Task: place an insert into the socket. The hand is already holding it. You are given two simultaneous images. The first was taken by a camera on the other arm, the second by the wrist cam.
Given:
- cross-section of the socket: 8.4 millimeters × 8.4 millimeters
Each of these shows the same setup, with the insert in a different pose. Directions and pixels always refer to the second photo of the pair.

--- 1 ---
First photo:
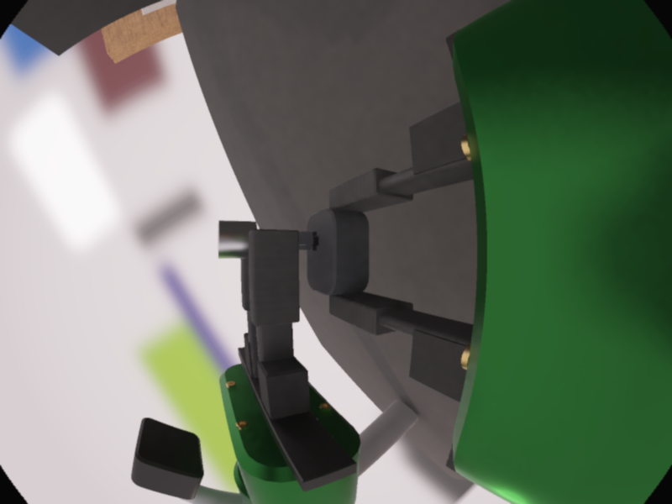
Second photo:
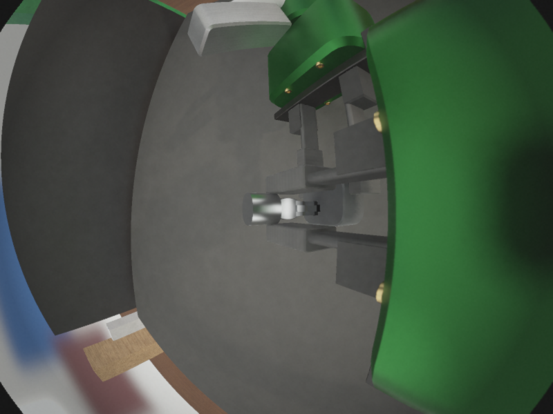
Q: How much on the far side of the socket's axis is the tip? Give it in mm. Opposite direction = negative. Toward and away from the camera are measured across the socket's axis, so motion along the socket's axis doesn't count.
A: 0.0

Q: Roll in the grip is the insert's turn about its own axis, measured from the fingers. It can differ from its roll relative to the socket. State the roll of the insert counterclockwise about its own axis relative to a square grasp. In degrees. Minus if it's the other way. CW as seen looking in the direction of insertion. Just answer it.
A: 0

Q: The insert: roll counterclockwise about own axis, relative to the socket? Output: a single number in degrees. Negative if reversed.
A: 0

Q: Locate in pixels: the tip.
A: (312, 208)

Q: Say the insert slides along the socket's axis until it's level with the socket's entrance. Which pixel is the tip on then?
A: (315, 208)

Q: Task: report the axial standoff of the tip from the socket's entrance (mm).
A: 2.2

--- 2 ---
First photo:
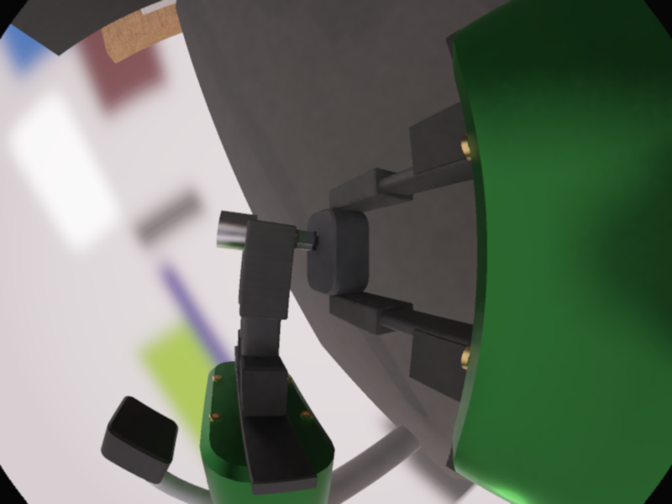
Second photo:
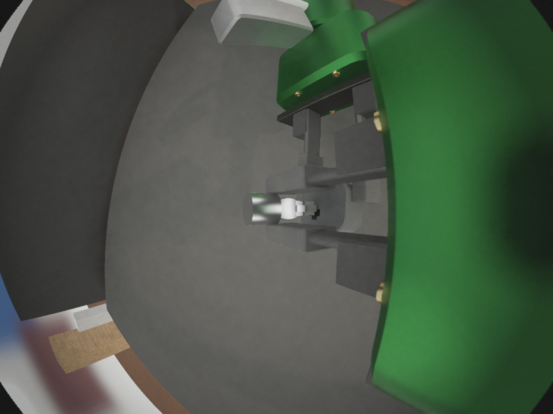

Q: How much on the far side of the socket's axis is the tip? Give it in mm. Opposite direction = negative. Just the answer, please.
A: -0.1

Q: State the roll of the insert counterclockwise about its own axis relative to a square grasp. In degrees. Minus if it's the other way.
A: 0

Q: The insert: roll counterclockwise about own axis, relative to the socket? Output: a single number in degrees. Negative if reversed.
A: +1

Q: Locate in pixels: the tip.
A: (312, 208)

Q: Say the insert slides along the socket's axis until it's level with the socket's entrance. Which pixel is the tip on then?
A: (315, 208)

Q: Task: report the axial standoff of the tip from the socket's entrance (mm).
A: 2.3

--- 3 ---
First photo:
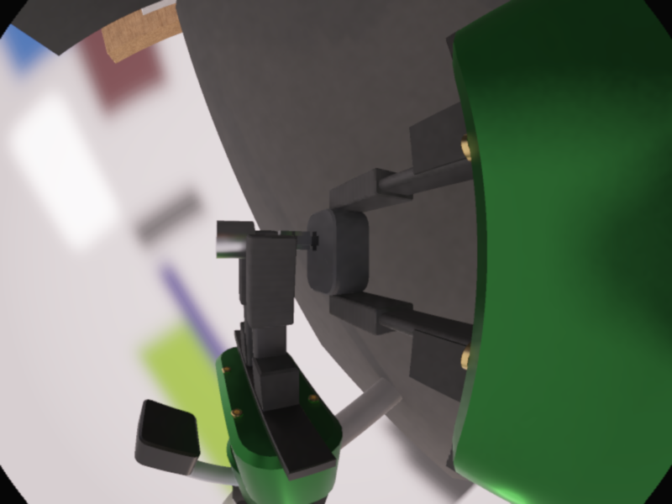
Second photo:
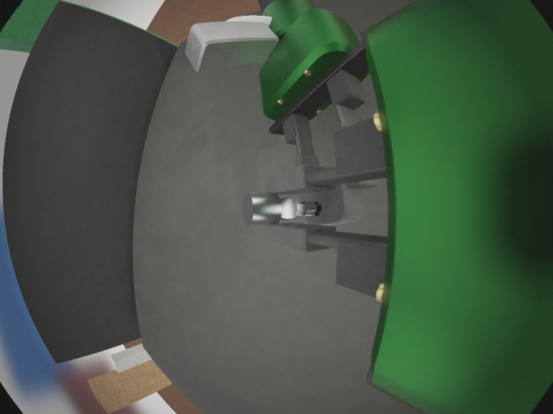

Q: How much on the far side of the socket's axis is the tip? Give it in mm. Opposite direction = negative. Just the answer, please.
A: +0.1

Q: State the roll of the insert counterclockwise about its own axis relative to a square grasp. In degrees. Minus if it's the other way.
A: +9

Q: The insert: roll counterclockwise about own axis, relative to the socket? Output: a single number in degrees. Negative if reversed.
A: 0

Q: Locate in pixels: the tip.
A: (312, 208)

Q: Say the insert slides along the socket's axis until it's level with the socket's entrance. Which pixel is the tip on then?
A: (316, 208)

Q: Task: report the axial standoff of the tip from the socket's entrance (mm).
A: 3.0

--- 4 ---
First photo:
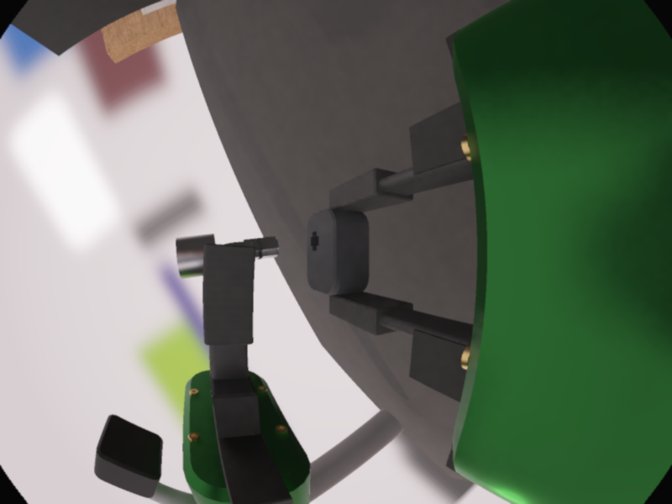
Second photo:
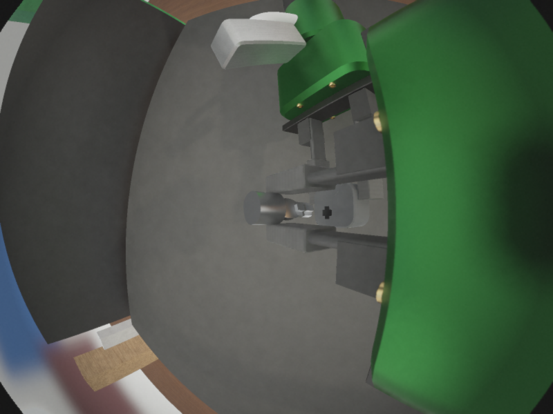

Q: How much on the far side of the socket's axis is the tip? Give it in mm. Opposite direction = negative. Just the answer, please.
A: -2.6

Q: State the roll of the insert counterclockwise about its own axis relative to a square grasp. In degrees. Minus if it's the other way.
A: +19

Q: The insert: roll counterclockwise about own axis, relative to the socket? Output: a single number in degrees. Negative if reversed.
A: +17

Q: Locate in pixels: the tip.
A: (309, 210)

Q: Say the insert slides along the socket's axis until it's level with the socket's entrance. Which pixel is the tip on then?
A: (329, 210)

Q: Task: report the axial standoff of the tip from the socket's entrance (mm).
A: 17.8

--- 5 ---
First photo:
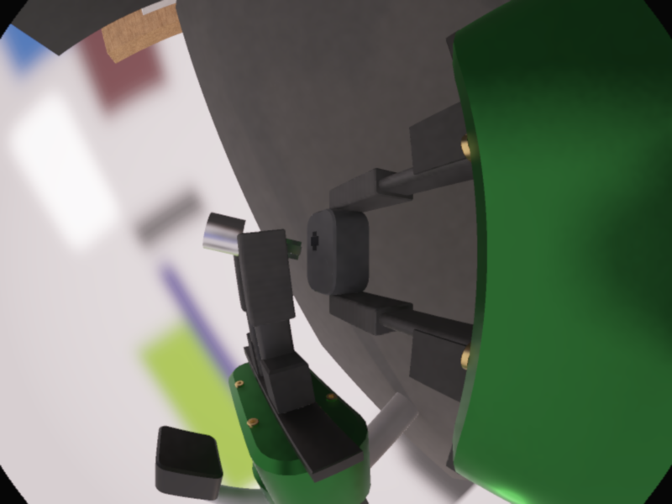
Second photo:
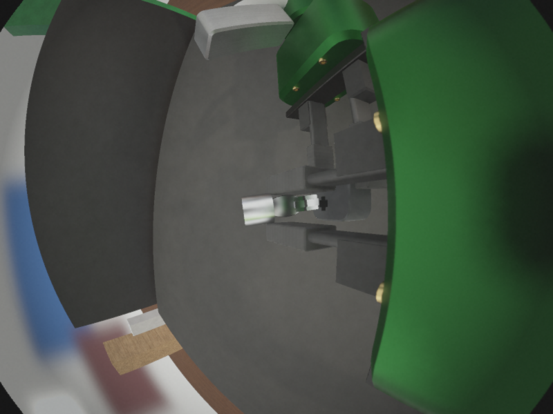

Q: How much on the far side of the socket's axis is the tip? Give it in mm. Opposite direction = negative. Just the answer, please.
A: -4.3

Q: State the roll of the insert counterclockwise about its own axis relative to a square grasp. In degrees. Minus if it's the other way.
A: -3

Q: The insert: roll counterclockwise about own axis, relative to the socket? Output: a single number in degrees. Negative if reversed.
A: -2

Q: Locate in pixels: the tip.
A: (316, 201)

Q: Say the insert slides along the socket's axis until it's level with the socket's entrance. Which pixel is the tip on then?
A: (327, 201)

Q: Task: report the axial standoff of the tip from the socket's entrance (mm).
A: 7.6

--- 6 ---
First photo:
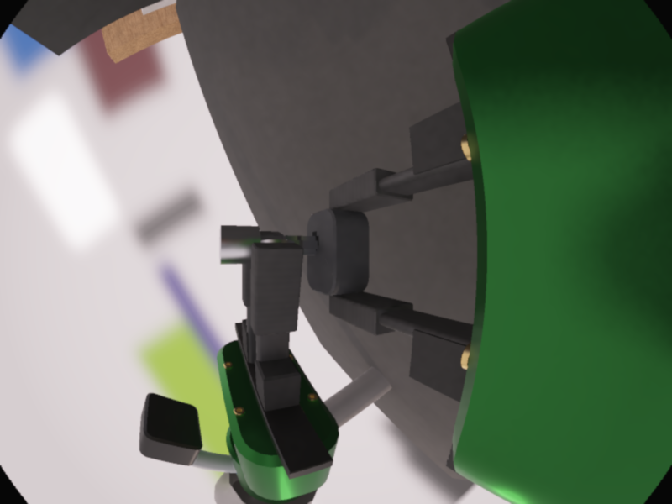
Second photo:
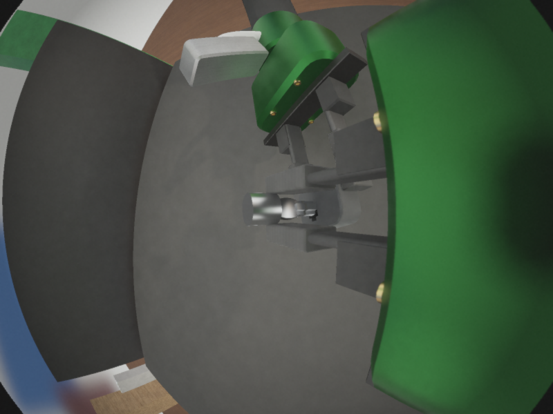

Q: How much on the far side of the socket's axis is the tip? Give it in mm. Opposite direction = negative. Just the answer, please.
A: -1.4

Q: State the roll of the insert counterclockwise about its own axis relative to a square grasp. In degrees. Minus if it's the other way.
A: +17

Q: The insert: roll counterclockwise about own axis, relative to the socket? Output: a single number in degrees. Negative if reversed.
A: +3

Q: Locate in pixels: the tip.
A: (312, 208)

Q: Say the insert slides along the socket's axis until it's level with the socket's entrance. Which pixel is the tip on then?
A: (314, 208)

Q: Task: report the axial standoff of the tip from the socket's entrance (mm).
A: 1.5
